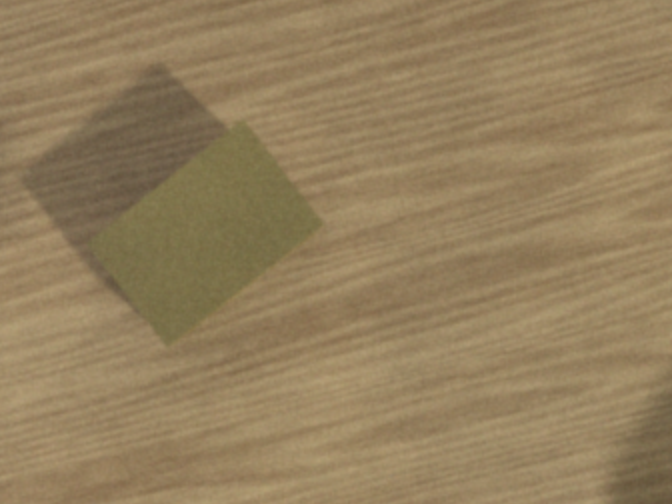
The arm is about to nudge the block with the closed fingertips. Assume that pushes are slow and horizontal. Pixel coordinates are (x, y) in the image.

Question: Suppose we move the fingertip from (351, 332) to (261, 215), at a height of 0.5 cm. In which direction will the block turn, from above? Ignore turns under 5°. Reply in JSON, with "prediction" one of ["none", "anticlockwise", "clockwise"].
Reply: {"prediction": "anticlockwise"}
